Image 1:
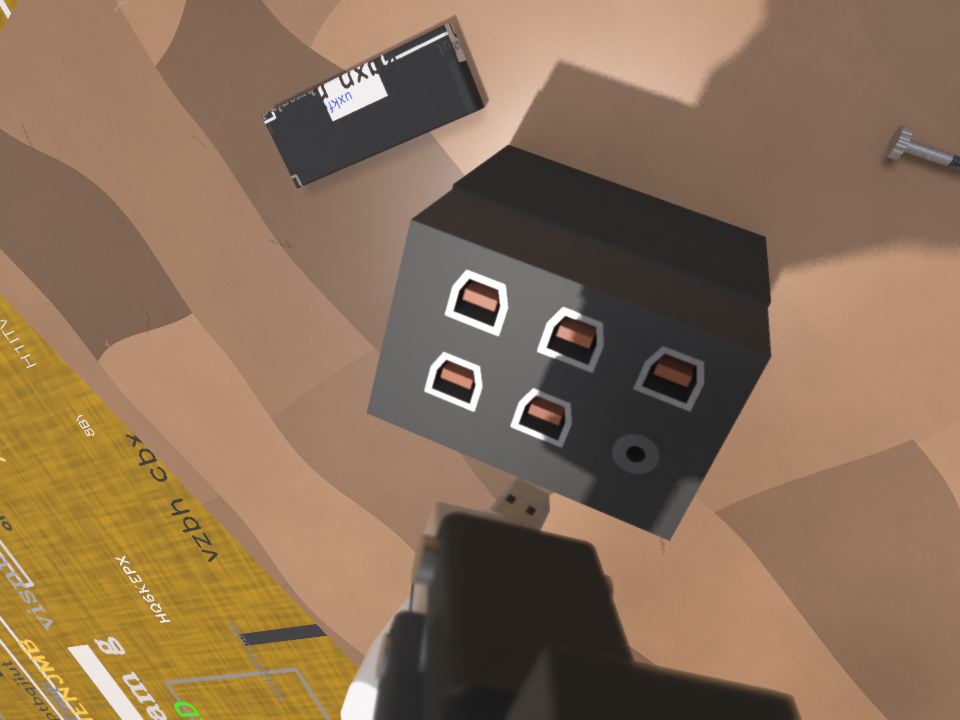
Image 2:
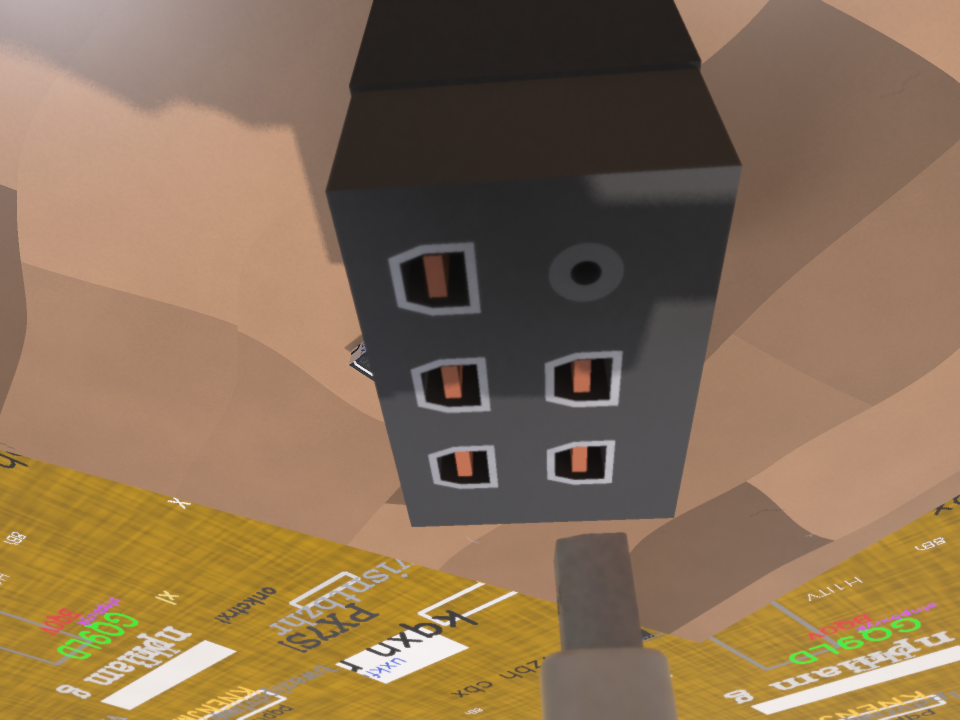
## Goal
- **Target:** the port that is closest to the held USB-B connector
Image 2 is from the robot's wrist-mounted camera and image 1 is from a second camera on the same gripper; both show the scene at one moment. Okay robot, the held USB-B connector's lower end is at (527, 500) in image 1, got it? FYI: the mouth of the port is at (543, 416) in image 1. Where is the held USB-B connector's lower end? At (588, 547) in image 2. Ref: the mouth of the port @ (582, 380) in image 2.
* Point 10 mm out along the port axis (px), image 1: (531, 443)
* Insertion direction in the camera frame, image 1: [0.30, -0.44, 0.85]
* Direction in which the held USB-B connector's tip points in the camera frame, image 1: [0.43, -0.40, 0.81]
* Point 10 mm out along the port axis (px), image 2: (589, 437)
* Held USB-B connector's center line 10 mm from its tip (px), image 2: (599, 641)
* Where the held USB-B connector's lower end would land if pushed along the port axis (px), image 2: (568, 364)
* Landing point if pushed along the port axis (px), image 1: (562, 415)
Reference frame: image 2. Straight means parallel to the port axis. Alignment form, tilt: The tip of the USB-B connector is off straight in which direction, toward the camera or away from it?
The tip is off straight by 8° toward the camera.
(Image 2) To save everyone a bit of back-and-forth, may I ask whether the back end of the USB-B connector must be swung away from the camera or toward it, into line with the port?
Toward
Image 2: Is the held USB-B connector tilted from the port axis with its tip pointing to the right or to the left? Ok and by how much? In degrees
0 degrees
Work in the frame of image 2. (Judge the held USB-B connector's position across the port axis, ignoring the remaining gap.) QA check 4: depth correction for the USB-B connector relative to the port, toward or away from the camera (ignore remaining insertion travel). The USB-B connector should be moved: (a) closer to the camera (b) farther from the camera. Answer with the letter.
b
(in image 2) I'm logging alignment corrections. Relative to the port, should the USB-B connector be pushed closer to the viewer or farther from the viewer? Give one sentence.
It should be pushed farther from the viewer.
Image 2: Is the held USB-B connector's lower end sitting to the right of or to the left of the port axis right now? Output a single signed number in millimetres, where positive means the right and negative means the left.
-1.6
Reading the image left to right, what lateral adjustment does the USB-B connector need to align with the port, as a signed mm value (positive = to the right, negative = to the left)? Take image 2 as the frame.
+1.6 mm
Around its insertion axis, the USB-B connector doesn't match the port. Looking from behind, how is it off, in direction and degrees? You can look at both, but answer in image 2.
Clockwise by 2°
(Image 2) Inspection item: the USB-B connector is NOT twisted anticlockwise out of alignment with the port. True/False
True
